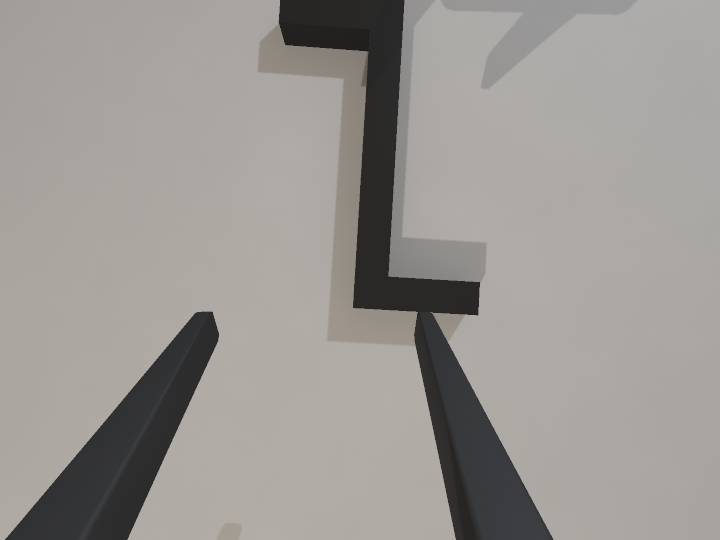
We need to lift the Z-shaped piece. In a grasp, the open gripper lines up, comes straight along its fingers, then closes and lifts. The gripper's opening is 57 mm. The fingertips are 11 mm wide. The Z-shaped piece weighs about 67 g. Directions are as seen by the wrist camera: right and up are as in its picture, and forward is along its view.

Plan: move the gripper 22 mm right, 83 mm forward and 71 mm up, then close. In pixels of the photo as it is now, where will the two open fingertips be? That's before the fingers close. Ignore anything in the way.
(323, 164) and (431, 166)

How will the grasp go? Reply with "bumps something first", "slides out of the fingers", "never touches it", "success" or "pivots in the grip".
success

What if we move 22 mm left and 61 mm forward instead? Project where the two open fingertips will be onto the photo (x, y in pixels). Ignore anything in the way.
(226, 302) and (348, 303)

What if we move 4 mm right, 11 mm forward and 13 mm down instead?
(244, 357) and (423, 357)

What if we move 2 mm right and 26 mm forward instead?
(253, 312) and (409, 312)

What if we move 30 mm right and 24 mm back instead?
(306, 341) and (571, 342)

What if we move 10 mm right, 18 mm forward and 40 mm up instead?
(269, 197) and (436, 198)

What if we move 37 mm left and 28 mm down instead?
(84, 420) and (285, 419)

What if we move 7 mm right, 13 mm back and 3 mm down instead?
(221, 342) and (452, 342)

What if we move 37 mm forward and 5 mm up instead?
(256, 296) and (400, 297)
